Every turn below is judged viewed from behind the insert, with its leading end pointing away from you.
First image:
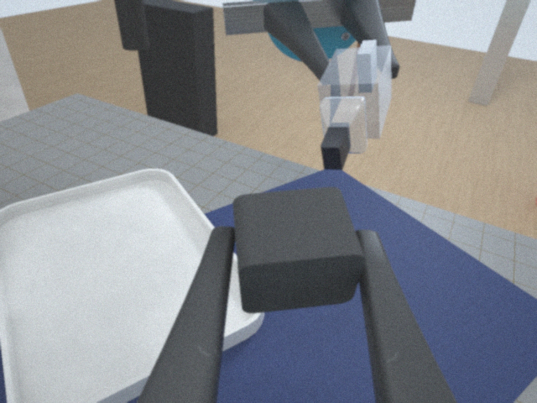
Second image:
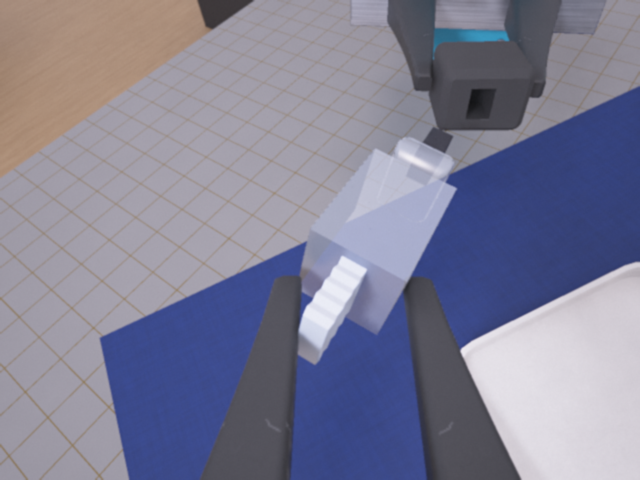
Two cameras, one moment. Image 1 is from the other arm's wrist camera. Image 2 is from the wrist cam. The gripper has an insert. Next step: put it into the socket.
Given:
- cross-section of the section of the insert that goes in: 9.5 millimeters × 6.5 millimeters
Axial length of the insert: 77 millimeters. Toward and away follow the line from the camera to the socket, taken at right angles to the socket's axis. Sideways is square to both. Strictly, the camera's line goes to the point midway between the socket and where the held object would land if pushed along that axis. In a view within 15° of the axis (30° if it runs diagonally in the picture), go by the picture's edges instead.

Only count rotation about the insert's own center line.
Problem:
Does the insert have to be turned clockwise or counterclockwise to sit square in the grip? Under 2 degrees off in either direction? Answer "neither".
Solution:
counterclockwise
